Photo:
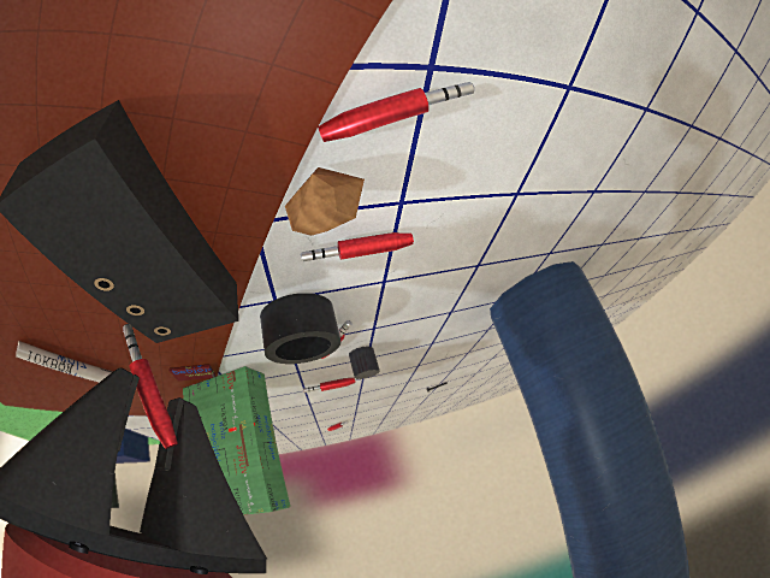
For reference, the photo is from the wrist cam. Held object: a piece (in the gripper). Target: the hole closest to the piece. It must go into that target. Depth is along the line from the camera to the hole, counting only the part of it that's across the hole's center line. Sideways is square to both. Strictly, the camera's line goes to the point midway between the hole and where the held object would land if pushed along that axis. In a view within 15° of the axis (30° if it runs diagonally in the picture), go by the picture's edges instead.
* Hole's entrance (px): [135, 310]
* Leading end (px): [126, 325]
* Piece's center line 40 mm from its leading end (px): [169, 440]
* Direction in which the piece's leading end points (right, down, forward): [-0.52, -0.81, 0.25]
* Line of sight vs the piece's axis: 63.1°
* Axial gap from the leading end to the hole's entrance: 5 mm
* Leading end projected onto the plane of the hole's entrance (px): [128, 311]

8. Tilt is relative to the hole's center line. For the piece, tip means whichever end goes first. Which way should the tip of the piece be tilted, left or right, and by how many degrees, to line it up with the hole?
Right, 20.1 degrees

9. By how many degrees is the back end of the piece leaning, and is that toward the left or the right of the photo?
20.1°, toward the right.
